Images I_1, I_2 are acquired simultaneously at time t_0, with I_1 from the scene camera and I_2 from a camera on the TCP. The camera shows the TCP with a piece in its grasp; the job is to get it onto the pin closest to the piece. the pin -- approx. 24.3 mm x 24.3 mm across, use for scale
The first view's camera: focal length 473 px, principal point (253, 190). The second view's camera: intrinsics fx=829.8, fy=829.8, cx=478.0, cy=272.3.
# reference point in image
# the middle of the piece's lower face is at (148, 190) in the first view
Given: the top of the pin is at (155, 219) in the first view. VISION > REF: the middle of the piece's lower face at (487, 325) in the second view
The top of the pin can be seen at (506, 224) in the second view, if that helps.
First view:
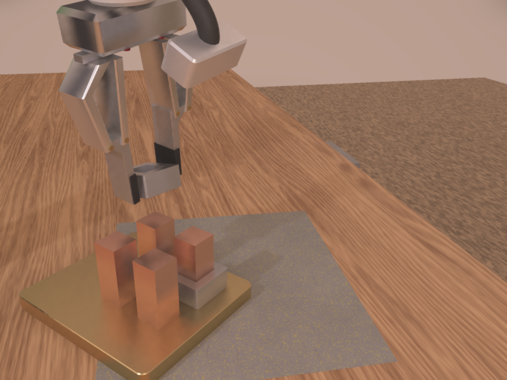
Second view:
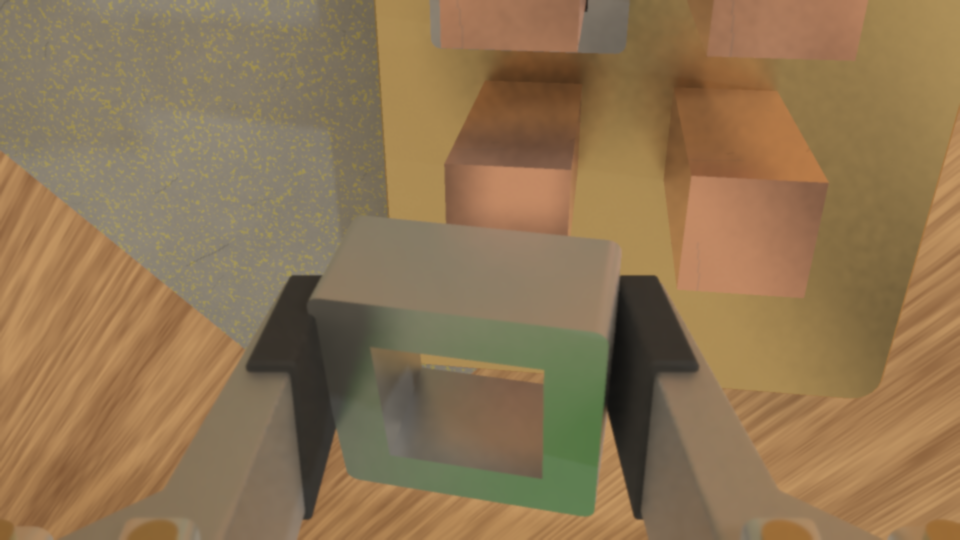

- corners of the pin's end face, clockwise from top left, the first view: (135, 221), (155, 211), (174, 218), (155, 229)
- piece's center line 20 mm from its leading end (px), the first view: (145, 168)
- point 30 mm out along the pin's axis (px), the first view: (153, 190)
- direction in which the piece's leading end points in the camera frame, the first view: [0.10, 0.96, 0.26]
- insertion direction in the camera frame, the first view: [-0.03, 0.91, 0.42]
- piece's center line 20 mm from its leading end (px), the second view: (460, 415)
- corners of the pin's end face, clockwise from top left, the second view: (444, 163), (571, 170), (565, 282), (447, 274)
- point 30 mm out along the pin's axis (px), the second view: (485, 302)
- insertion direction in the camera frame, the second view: [0.15, -0.48, 0.86]
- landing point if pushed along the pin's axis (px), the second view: (506, 250)
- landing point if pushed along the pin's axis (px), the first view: (150, 218)
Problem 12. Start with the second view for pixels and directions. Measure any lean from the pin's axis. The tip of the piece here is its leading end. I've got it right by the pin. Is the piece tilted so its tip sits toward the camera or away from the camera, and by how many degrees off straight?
Tip toward the camera, 12°
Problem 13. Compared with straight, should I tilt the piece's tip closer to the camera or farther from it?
Farther from the camera.
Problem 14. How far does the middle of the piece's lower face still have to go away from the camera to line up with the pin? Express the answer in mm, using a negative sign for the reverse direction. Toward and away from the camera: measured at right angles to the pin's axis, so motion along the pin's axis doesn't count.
-5.5
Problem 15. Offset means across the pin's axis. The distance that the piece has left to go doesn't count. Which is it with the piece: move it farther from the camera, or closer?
Move it closer to the camera, 5.5 mm.
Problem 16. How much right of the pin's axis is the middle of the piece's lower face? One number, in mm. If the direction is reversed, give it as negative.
1.3
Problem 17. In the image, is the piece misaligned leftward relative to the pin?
No
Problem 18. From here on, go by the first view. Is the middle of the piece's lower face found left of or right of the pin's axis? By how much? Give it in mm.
left, 3.9 mm
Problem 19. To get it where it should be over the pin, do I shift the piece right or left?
right
